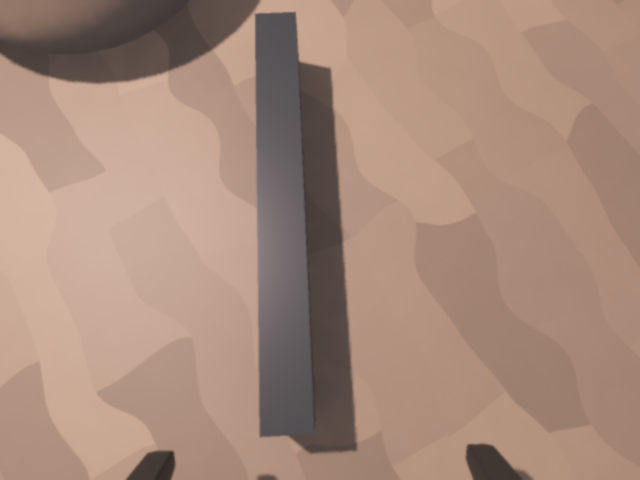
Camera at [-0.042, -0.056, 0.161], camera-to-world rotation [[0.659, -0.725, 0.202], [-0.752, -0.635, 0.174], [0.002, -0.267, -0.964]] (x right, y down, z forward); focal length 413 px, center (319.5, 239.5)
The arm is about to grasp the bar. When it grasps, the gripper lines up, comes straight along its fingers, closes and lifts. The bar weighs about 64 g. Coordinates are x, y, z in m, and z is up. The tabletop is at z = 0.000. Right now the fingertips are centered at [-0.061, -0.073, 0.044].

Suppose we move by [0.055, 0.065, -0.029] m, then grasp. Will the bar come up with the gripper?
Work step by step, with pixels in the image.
Open fingertips: [188, 194] and [385, 190]
Their height above the table: 0.015 m
Way in: clear.
The fingers overlap it by 0.018 m from their tips.
Width at the pads: 0.015 m
Once gripped, the pads press on it head-on.
Weight: about 64 g
Center of mass: [283, 208]
The pads can hold that.
Answer: Yes.
